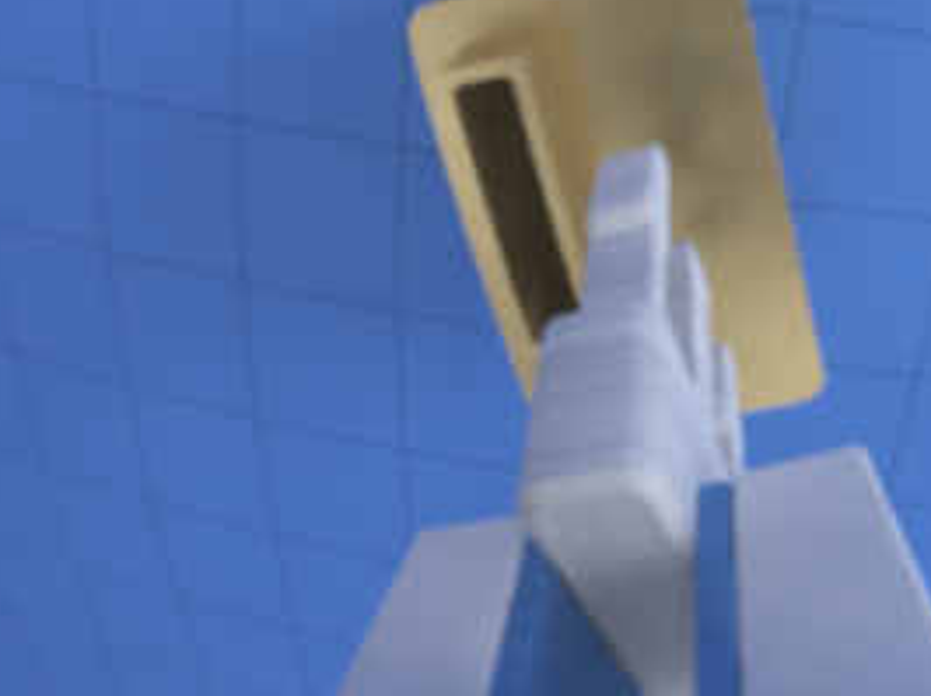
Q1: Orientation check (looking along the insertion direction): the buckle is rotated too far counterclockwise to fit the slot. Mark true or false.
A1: True
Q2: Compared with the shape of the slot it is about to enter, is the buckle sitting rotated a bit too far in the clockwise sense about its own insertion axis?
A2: No
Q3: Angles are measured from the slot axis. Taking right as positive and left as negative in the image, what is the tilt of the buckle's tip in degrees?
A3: -4°
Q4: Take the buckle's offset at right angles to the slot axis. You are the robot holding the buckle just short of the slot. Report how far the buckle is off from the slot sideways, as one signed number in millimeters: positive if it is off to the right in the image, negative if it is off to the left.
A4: +17.1 mm
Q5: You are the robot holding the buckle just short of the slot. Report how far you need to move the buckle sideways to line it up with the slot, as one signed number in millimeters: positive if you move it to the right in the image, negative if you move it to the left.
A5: -17.1 mm
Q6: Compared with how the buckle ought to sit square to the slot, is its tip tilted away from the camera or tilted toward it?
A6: Toward it
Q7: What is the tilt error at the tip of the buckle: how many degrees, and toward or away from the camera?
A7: 7° toward the camera
